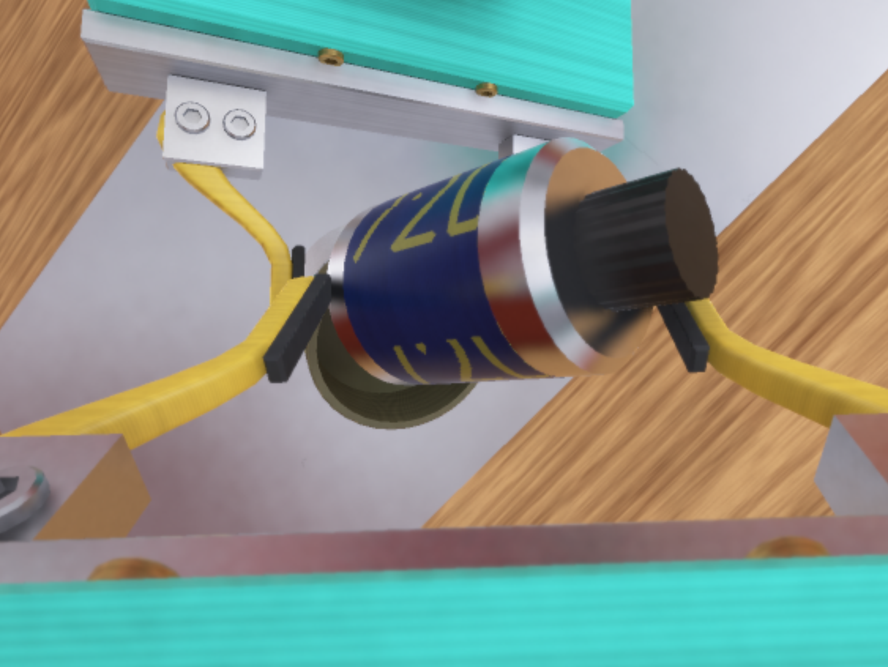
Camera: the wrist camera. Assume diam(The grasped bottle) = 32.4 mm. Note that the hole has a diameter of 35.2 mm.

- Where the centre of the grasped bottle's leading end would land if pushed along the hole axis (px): (388, 281)
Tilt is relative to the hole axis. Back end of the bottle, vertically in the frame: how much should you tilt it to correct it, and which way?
17°, down
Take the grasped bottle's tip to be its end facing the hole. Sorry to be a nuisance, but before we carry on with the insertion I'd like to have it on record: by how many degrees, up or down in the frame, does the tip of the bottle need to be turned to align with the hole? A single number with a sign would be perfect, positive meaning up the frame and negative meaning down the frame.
+17°
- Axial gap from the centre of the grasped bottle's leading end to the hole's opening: 10.4 mm
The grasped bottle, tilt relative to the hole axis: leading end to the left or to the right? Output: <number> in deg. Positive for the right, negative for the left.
-28
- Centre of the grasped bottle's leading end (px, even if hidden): (400, 293)
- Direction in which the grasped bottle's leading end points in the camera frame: [-0.78, 0.16, 0.60]
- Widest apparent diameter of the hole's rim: 177 px
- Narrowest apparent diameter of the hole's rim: 158 px
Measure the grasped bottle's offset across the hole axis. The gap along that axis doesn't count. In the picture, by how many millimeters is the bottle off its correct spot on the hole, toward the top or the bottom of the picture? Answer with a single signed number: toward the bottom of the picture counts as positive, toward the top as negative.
-13.1 mm
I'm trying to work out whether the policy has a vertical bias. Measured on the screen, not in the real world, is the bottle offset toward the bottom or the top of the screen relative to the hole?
Top
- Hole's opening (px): (408, 341)
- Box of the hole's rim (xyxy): [316, 256, 487, 421]
